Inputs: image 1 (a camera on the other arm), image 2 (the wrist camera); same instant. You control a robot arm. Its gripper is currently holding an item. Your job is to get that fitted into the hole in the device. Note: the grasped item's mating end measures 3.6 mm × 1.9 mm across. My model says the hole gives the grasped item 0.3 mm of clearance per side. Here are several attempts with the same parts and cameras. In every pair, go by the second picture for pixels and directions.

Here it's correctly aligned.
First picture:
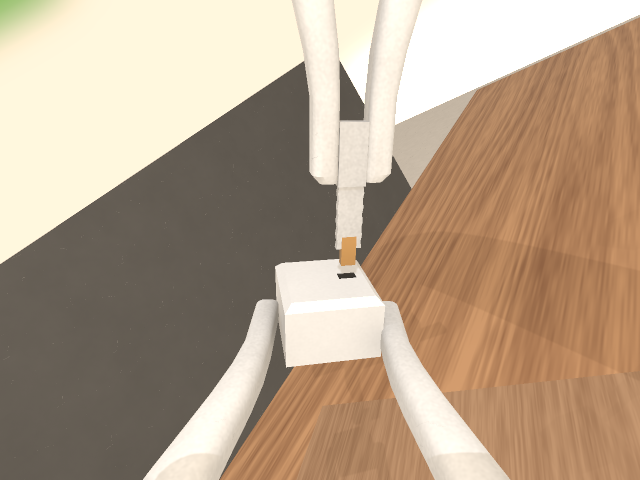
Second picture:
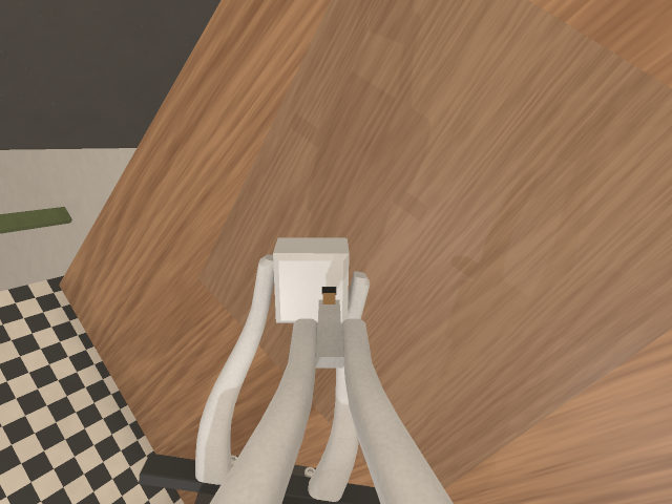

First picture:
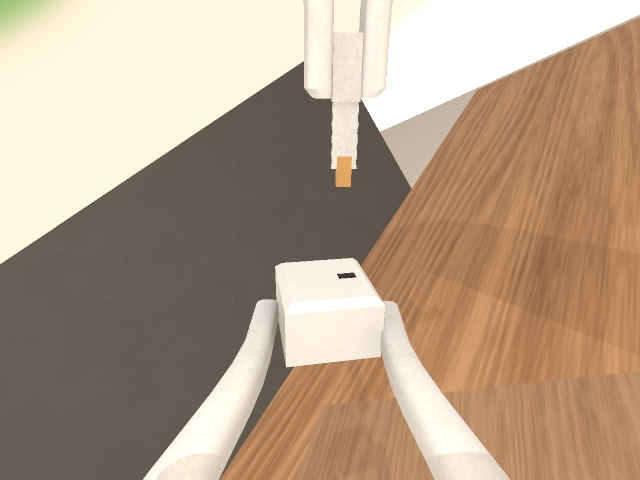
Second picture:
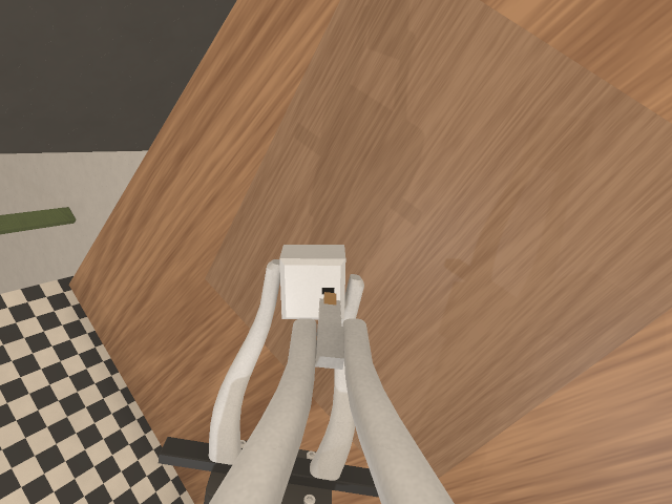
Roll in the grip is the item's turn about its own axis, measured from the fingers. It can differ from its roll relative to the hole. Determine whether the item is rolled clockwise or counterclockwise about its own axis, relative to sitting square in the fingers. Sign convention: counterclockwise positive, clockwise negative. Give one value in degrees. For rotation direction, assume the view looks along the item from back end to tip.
-7
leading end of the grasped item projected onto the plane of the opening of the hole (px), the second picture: [329, 268]
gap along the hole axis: 21 mm

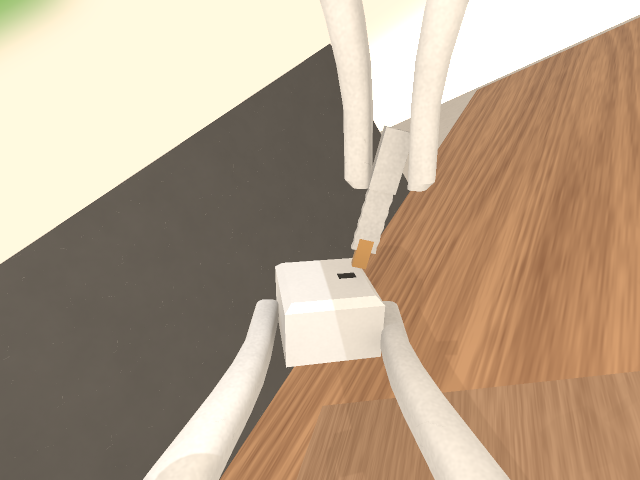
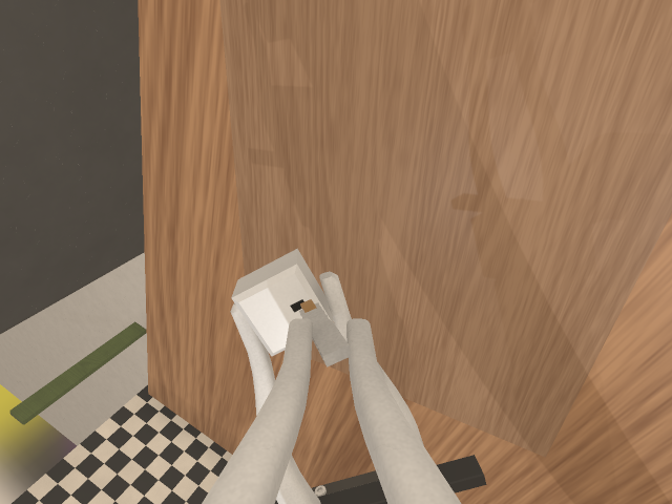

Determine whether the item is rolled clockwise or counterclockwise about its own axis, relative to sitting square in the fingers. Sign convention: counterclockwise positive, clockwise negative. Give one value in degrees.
20
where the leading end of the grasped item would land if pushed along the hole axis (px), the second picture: [306, 300]
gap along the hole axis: 2 mm
